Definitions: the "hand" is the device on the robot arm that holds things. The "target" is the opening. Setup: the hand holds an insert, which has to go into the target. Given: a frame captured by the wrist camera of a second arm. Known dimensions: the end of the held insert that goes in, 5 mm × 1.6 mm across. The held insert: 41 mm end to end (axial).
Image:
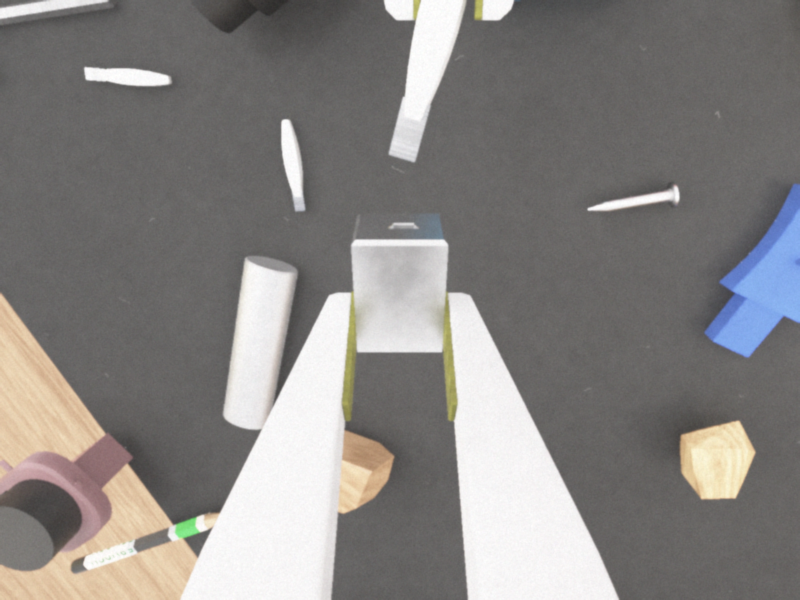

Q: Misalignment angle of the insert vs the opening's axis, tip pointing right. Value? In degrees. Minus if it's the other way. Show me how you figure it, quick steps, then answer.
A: Tip at (402, 158)
20 mm back along its center line: (434, 39)
If it were straight, that would be at (402, 33)
The difference has a component of 32.0 px right
At about 6.05 px/mm, that's 32.0 / 6.05 = 5.3 mm
Its back end leans asin(5.3 / 20) = 15° that way, so its tip points left
=> -15
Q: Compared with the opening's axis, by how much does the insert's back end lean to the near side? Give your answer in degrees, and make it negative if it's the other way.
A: -10
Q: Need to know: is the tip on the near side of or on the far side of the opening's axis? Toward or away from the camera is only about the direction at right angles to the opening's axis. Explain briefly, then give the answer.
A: Tip at (402, 158), opening at (403, 226)
Gap along the axis ≈ 11.2 mm
Pushed straight in, it lands at (402, 215)
Its miss has a component of 10.2 px to the far side
Scale that way ≈ 1.98 px/mm
Offset = 10.2 / 1.98 = 5.2 mm
=> Far side
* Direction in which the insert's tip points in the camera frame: [-0.27, 0.89, 0.36]
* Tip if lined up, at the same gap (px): (404, 166)
